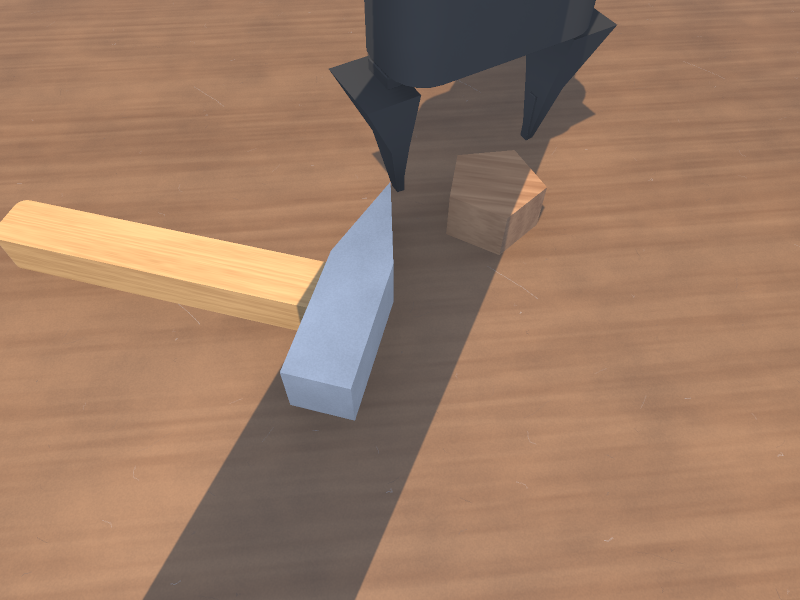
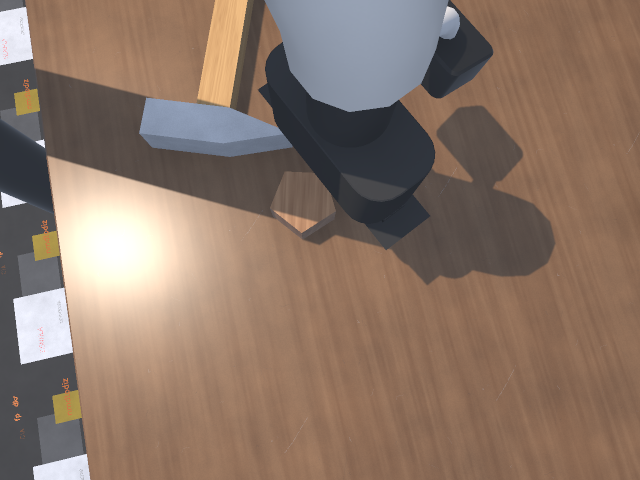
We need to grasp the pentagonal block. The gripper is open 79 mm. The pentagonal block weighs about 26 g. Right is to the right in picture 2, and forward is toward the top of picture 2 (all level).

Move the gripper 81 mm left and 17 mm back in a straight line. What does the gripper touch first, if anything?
The hammer
